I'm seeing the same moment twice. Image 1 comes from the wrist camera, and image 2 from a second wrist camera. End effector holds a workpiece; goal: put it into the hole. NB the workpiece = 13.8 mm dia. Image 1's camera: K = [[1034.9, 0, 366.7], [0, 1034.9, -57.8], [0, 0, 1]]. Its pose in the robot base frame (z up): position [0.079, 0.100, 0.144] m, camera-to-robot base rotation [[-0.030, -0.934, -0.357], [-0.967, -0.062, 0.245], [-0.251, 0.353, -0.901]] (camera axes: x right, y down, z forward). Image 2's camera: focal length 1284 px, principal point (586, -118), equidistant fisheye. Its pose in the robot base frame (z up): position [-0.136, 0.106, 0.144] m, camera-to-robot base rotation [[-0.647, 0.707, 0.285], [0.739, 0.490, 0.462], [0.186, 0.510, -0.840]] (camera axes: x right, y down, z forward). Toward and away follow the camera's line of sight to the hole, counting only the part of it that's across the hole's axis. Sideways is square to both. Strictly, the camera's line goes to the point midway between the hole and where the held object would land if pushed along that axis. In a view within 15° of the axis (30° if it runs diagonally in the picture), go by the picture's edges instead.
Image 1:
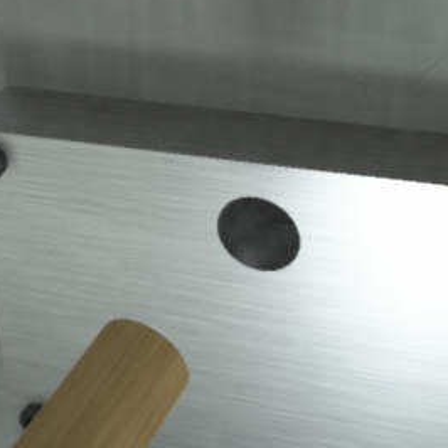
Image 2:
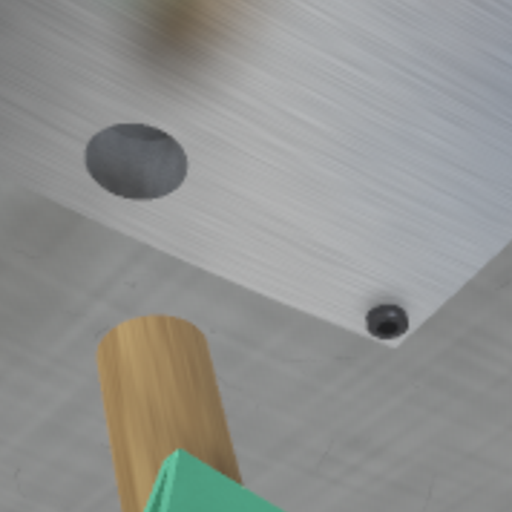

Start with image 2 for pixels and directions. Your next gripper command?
Swing the workpiece's tail end 11° left and 4° away from the camera, pivoting on its tip. Shift the workpiece 4.4 mm left and 3.2 mm toward the camera. Then guide it straight in.
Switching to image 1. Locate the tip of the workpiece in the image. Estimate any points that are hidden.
(144, 356)
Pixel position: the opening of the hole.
(258, 234)
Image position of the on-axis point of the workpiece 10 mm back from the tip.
(101, 418)
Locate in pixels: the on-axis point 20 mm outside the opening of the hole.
(210, 319)
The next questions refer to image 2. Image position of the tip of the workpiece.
(152, 353)
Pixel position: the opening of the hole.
(136, 162)
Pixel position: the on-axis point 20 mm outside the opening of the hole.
(123, 271)
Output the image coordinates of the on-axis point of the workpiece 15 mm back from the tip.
(172, 451)
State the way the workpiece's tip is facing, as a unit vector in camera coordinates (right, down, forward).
[-0.38, -0.47, 0.80]
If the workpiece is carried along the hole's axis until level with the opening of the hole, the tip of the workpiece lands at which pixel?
(165, 183)
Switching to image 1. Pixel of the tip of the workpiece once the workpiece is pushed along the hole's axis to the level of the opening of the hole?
(227, 224)
